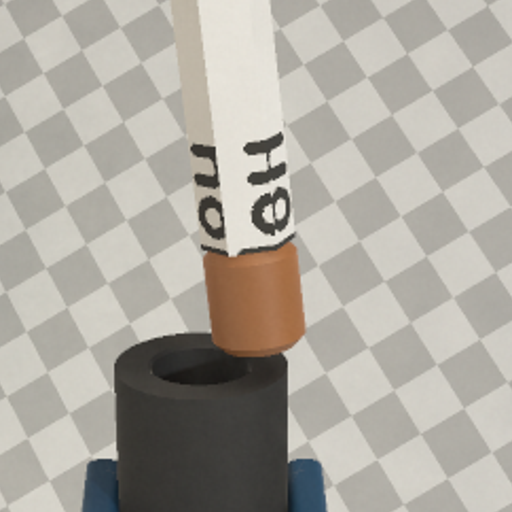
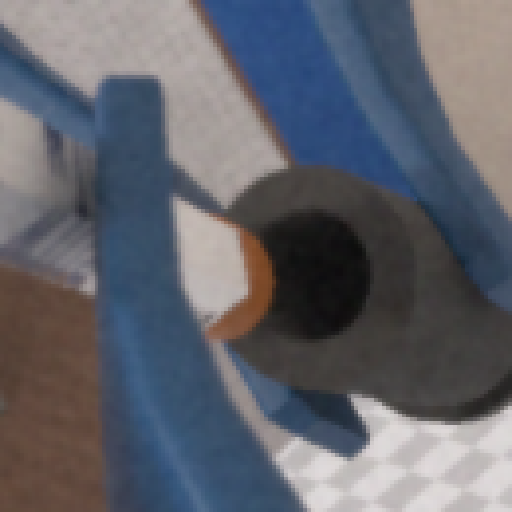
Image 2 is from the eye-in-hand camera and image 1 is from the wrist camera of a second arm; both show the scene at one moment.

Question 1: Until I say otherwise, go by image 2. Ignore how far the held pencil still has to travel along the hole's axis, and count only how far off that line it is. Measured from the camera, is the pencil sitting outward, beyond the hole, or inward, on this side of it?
Outward

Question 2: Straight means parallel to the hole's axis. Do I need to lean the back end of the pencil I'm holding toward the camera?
No.

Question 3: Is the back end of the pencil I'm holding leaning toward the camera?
Yes.

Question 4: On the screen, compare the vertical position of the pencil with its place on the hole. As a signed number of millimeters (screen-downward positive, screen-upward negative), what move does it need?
-2 mm

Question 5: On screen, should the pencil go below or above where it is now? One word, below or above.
above

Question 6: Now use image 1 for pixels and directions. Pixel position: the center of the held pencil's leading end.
(260, 344)

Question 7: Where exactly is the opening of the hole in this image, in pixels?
(200, 363)

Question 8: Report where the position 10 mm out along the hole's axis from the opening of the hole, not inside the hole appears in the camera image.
(199, 267)

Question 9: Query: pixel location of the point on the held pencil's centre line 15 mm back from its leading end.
(242, 192)

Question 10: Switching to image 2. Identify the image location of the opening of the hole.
(309, 275)

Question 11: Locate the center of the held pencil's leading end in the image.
(218, 282)

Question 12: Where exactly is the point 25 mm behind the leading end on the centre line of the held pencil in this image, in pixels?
(151, 252)

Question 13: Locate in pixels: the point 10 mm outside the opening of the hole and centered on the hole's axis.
(273, 265)

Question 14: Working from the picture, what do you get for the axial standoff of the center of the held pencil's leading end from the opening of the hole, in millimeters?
3

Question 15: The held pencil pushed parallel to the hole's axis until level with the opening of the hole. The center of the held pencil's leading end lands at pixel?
(230, 285)

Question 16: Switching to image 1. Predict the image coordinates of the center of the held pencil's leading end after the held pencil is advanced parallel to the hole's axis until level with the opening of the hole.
(260, 375)
